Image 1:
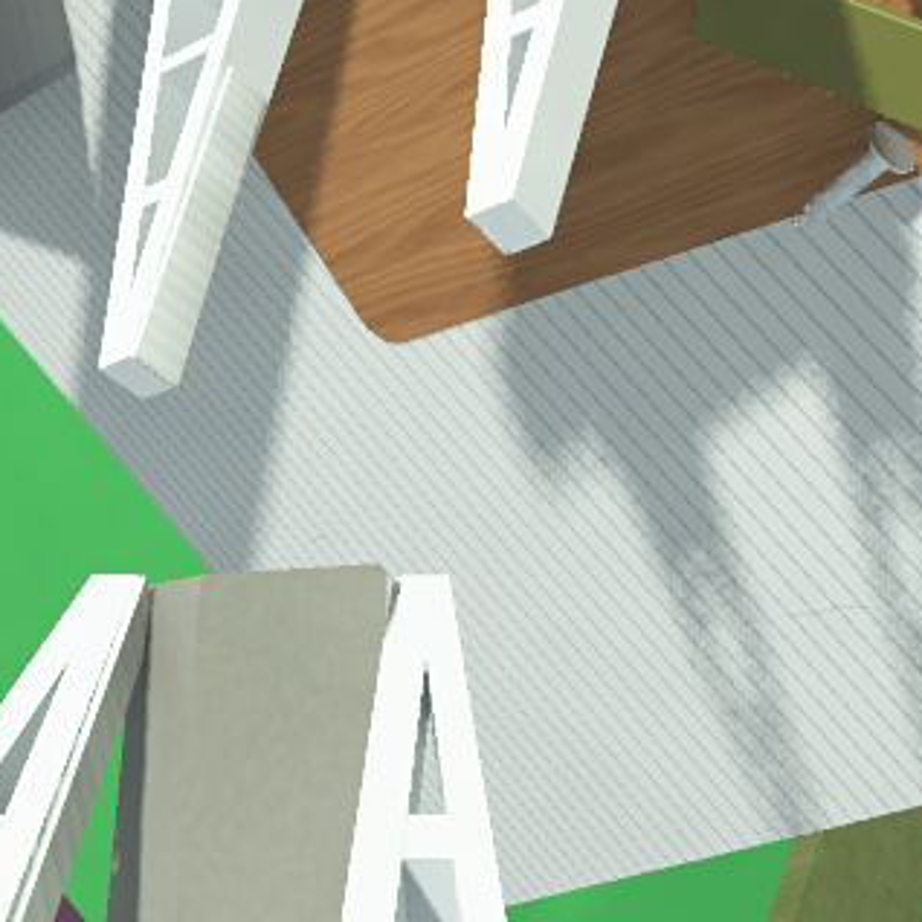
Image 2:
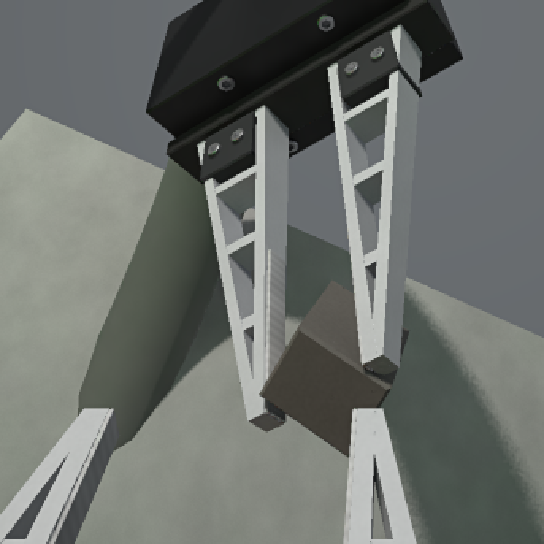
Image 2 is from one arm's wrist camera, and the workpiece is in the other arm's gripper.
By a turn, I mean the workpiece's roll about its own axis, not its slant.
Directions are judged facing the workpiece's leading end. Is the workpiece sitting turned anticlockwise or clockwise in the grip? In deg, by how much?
anticlockwise, 30°
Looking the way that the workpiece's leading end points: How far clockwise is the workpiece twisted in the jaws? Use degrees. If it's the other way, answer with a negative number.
30
